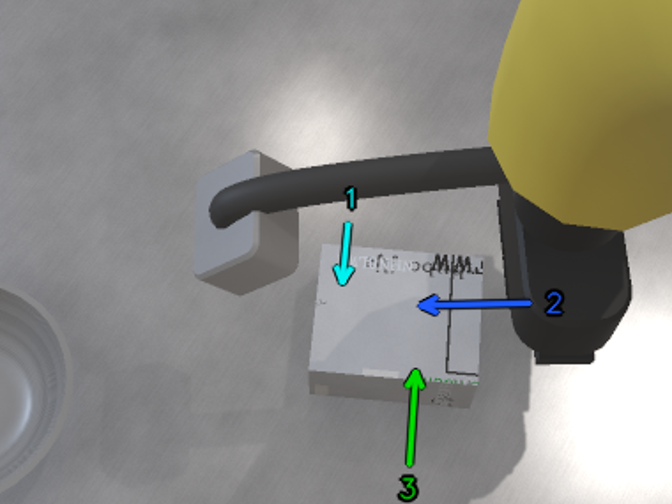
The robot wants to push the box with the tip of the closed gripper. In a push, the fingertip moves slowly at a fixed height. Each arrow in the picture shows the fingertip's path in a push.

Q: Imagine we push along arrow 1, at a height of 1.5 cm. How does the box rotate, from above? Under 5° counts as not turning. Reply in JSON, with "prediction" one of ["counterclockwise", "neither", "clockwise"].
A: {"prediction": "counterclockwise"}

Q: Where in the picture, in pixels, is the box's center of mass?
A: (395, 326)

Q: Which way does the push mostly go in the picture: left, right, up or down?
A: down

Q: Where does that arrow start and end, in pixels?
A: From (348, 224) to (342, 282)
